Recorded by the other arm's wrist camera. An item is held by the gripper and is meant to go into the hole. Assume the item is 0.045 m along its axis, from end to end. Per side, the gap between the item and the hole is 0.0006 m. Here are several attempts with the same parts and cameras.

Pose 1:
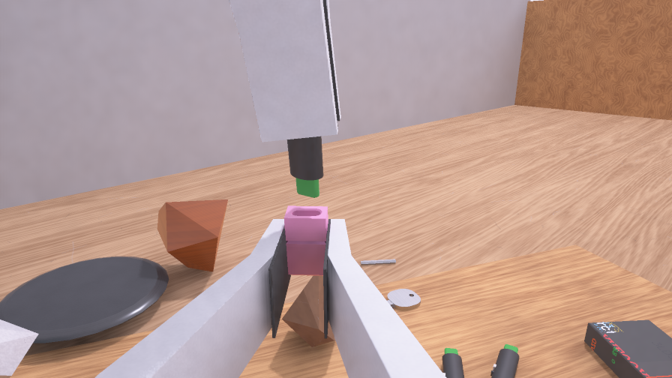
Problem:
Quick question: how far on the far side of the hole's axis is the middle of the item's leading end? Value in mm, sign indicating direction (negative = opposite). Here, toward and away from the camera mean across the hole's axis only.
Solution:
+4.4
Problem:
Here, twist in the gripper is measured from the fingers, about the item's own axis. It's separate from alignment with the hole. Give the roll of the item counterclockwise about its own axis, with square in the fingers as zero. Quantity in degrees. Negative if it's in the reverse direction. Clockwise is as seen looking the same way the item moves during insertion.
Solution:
-24
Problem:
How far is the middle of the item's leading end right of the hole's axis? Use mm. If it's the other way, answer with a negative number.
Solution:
+0.9
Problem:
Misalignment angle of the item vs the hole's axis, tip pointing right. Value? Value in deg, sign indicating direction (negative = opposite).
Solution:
+1
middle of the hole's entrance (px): (306, 212)

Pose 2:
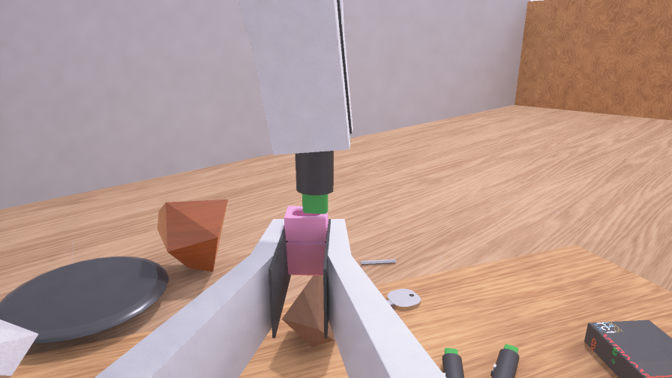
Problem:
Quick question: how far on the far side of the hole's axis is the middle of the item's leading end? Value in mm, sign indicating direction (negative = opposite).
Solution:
-3.3
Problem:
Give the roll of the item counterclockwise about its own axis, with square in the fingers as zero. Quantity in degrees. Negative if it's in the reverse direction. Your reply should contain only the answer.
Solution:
0
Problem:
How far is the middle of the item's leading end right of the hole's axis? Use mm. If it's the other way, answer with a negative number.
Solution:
+3.0
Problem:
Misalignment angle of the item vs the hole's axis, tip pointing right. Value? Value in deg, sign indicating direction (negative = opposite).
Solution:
-1
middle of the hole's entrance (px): (306, 212)

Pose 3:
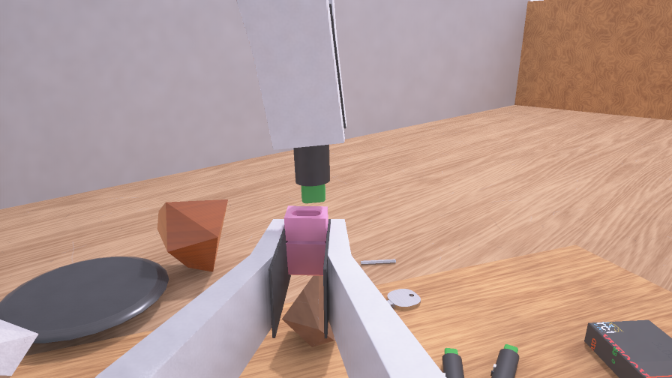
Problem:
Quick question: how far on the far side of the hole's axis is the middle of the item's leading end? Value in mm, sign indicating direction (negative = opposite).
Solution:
+7.6
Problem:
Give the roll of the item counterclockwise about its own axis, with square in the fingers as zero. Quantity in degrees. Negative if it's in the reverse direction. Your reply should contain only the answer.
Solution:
+12
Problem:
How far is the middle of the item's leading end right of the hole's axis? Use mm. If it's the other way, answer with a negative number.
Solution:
+2.8
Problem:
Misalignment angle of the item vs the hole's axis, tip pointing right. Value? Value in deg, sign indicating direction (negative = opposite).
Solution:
0
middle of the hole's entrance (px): (306, 212)

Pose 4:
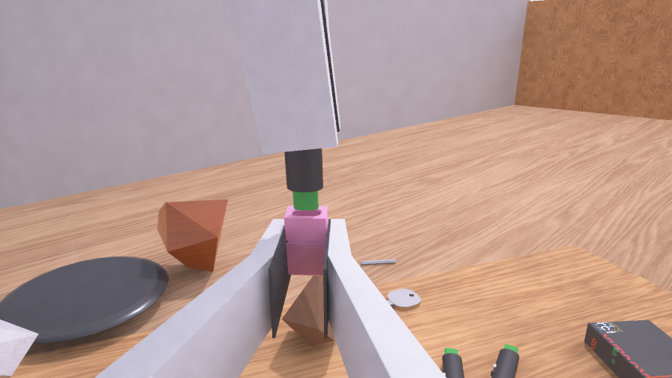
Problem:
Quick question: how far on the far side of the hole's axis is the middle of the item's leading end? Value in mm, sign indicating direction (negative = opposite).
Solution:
0.0
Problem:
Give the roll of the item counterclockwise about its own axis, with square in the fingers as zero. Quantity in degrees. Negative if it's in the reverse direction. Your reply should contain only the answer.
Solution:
0
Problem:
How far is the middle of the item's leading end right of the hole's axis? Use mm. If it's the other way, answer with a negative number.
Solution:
0.0
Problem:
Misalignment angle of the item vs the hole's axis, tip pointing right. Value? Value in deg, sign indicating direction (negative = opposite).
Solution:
0
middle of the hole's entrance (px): (306, 212)

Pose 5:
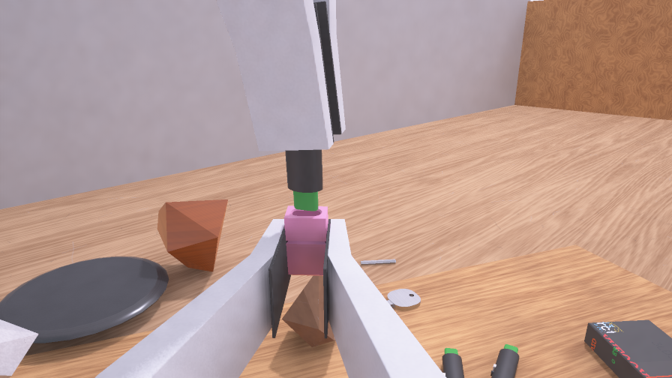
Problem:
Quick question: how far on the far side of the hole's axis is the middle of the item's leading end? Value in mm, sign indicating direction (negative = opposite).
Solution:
+0.4
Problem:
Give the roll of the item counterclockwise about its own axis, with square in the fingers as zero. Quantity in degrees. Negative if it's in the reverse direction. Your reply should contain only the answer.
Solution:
0
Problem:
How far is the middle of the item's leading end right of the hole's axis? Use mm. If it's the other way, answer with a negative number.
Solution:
+0.1
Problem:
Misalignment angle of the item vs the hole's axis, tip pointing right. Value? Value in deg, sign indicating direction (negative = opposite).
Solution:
0
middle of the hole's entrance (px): (306, 212)

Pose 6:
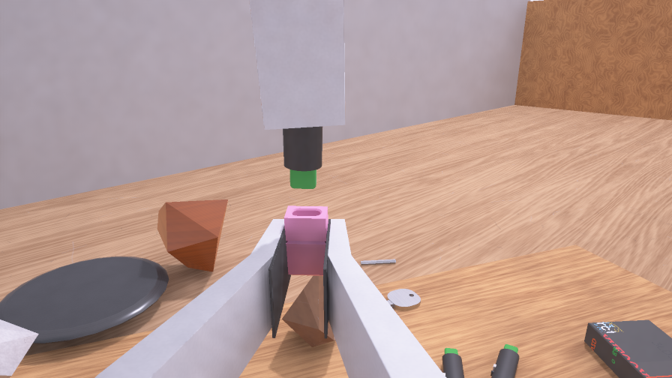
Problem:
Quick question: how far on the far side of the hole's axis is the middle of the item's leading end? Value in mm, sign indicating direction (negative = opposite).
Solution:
-1.4
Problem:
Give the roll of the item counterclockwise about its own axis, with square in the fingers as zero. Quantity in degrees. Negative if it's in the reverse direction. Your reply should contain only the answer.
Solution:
-7
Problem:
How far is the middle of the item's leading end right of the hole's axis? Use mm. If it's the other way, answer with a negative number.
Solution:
-0.6
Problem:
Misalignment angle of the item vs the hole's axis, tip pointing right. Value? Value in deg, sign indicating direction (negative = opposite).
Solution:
-2
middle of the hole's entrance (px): (306, 212)

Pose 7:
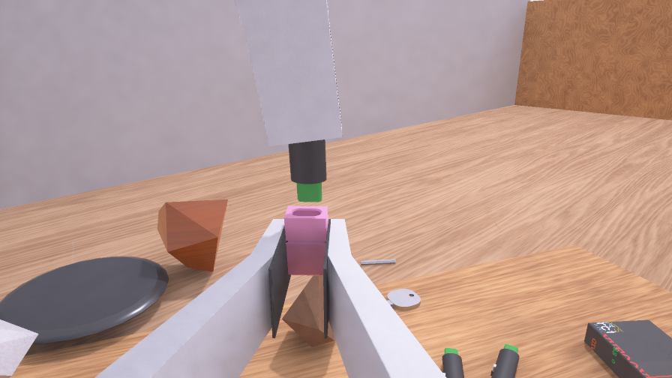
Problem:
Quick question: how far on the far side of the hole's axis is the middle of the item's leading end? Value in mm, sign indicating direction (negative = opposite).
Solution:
+3.1
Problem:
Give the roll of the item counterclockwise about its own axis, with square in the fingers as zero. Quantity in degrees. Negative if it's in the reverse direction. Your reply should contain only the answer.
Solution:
-6
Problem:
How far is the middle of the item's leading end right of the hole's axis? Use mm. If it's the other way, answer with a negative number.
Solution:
+1.4
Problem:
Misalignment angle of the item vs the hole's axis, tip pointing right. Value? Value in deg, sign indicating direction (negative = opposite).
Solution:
0
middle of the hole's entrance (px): (306, 212)
